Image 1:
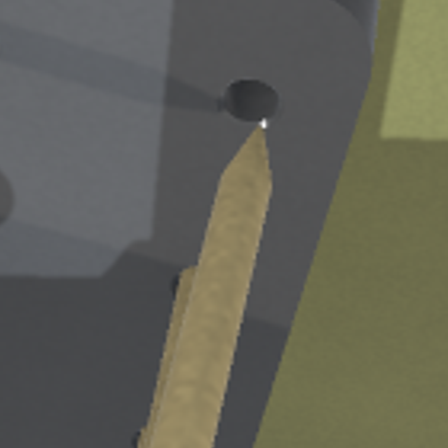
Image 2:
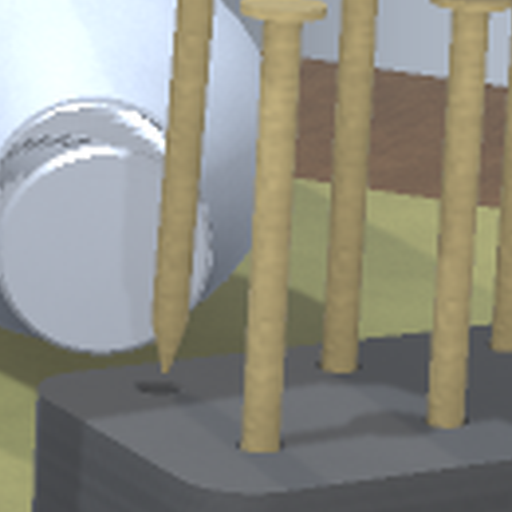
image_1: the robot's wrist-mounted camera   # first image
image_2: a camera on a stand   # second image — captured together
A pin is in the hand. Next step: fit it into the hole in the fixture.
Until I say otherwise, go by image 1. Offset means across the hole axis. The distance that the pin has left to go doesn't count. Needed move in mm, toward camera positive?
1.4 mm
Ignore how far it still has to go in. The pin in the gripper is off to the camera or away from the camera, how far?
Away from the camera, 1.4 mm.
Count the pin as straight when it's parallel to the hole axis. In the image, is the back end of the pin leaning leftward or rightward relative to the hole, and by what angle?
Leftward, 2°
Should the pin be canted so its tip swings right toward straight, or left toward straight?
Left
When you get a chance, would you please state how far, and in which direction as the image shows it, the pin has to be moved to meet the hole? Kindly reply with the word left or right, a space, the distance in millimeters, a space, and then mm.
left 1.0 mm
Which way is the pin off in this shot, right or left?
It's off to the right.
